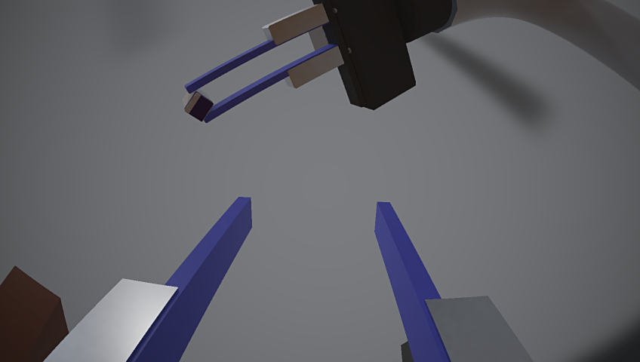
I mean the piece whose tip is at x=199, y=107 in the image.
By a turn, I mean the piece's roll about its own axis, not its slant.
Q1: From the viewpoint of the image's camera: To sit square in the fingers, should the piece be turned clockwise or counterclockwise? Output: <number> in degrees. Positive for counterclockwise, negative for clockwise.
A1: -27
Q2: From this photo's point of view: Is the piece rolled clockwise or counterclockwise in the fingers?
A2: counterclockwise
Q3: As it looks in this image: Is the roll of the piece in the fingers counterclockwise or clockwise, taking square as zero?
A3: counterclockwise
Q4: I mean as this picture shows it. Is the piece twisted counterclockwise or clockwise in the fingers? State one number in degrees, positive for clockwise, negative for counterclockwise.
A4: -27
